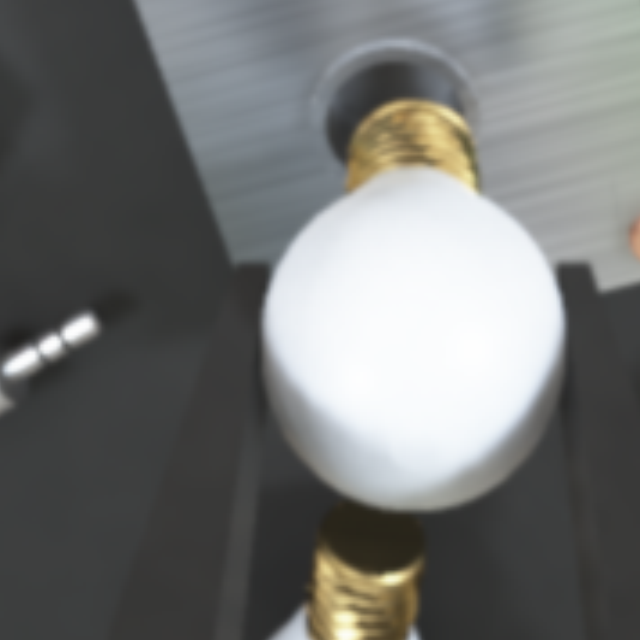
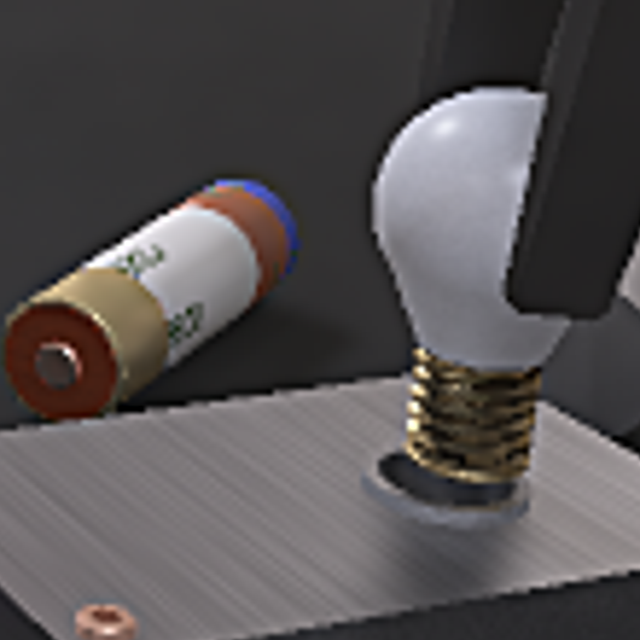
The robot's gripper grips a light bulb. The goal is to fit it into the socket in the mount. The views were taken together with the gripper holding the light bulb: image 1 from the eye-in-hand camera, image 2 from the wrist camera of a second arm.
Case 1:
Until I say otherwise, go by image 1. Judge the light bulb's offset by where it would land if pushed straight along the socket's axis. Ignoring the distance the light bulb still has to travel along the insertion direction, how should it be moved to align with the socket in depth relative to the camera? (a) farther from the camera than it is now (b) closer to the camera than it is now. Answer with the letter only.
b

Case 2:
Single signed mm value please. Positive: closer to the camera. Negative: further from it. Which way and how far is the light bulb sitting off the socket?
-3.0

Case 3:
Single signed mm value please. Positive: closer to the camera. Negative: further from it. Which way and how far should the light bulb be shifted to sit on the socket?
3.0

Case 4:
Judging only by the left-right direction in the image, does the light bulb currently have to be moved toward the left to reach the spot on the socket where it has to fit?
Yes

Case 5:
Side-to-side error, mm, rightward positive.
1.8 mm

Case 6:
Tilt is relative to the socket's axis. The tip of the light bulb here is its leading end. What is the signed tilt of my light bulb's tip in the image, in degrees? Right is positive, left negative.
2°
